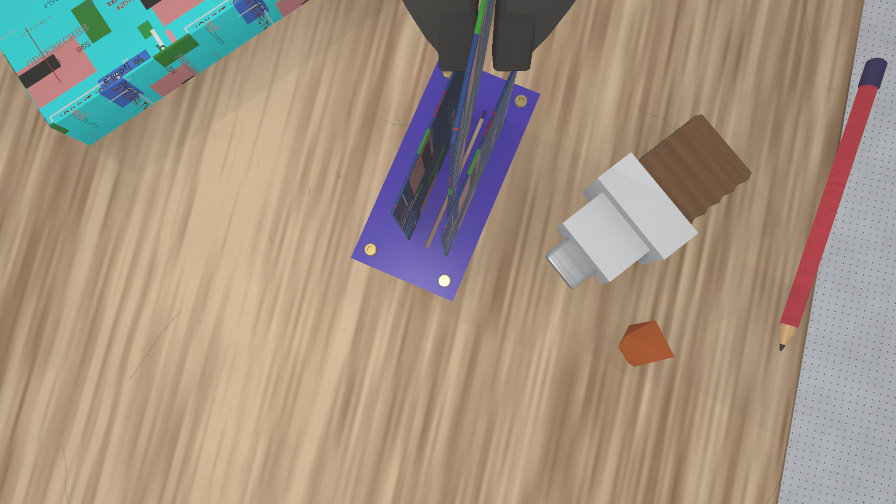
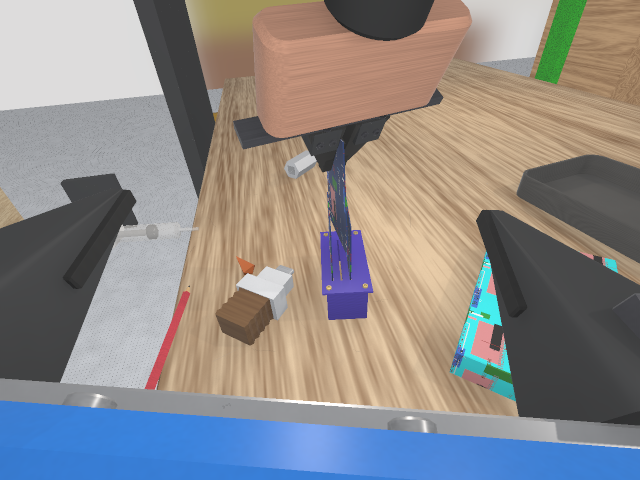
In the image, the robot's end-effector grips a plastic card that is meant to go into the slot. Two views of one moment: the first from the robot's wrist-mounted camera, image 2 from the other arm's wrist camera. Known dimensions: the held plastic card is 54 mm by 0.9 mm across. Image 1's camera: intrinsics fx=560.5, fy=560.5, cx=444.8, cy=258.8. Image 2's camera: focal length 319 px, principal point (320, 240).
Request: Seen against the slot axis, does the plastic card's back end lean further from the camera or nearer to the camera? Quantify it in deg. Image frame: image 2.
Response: 1 deg further

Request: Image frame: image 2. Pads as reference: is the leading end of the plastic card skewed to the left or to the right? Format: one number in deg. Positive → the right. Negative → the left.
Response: 0

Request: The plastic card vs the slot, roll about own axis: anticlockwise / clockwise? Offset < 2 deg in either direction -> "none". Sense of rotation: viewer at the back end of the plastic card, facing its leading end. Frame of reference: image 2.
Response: anticlockwise

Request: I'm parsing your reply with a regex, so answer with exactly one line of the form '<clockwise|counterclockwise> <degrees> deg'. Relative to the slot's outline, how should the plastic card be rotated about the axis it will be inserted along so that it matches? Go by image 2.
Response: clockwise 11 deg

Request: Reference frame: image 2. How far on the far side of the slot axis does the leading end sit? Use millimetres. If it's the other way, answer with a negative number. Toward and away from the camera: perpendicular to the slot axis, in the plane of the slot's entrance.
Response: -7.0

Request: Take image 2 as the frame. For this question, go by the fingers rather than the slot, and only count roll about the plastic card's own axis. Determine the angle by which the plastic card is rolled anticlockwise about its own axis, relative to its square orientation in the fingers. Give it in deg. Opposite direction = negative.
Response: -12

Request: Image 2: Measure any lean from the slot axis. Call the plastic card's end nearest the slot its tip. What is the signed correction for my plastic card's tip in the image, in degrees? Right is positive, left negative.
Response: -2°

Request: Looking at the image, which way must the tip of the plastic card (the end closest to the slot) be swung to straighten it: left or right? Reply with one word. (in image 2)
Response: left

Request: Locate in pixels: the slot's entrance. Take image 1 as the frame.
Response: (456, 178)

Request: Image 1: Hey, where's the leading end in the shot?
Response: (466, 136)

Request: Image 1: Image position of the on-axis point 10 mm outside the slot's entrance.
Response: (456, 171)

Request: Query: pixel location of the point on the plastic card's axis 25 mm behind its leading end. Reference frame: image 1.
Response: (470, 108)

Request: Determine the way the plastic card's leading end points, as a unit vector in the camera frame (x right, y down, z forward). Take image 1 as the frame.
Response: [0.00, 0.07, 1.00]

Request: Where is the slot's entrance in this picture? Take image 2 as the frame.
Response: (339, 258)

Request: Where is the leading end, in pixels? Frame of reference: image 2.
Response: (338, 236)

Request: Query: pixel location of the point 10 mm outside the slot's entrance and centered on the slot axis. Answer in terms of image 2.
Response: (339, 249)

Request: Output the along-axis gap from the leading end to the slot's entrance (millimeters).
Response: 29.4

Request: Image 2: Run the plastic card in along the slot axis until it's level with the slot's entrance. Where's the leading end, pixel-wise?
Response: (339, 263)

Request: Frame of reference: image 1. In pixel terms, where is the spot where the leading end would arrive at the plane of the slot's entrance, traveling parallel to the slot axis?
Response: (465, 161)

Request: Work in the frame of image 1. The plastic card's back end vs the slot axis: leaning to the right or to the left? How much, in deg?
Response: 1 deg right

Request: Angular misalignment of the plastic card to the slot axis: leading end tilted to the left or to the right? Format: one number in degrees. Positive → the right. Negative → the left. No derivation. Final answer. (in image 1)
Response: -1
